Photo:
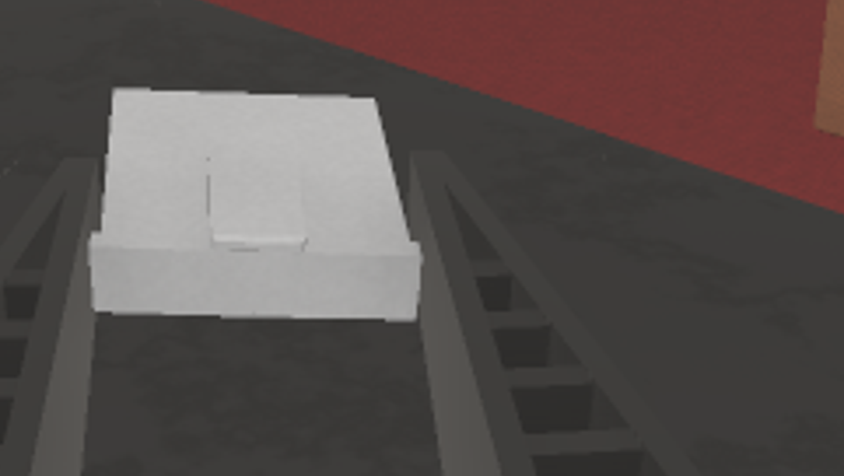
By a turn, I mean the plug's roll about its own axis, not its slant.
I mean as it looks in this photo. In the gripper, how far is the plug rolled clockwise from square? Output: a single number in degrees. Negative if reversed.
4
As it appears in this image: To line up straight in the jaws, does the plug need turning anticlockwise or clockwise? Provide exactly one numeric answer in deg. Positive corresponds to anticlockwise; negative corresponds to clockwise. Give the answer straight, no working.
4
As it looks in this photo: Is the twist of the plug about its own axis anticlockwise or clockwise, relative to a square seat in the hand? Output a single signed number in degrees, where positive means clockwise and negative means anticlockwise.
4
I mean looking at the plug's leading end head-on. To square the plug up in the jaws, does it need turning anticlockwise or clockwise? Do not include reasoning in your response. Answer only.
clockwise
